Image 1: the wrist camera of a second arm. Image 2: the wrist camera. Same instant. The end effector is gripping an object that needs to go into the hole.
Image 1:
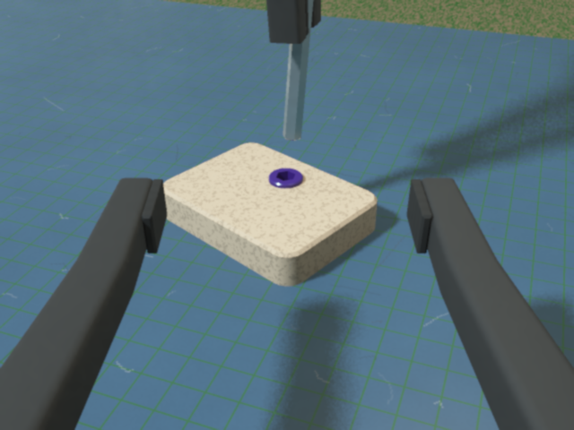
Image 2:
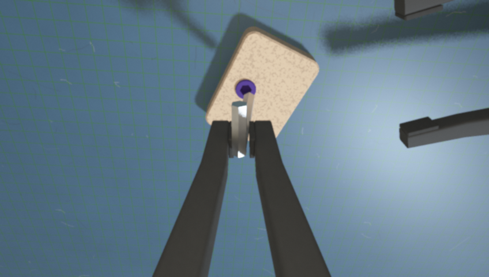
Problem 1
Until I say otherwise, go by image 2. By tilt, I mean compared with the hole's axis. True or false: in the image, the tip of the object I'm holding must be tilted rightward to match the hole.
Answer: False
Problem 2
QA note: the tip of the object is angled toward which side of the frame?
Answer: Right
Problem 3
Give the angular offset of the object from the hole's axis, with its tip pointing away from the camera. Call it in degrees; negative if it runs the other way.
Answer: +3.6
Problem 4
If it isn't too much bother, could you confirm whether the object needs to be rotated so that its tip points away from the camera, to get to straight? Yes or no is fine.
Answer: No
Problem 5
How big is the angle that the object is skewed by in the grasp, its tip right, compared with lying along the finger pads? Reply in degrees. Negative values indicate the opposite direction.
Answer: +5.5
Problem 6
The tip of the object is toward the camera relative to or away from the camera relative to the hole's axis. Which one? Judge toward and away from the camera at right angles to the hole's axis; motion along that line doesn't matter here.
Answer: Toward
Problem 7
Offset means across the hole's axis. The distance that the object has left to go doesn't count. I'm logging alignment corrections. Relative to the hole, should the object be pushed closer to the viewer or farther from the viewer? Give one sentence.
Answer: It should be pushed farther from the viewer.
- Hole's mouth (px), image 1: (285,175)
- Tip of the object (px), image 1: (291,137)
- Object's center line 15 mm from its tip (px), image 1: (295,93)
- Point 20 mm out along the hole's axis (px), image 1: (285,123)
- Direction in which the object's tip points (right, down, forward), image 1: [-0.07, 0.88, 0.47]
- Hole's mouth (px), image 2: (245,90)
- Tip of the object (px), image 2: (249,97)
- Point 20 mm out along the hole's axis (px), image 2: (246,105)
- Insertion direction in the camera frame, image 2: [-0.01, -0.53, 0.85]
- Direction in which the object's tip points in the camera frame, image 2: [0.10, -0.48, 0.87]
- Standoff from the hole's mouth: 15.8 mm
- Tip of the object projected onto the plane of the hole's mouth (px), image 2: (248,85)
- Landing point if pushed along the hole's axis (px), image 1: (292,178)
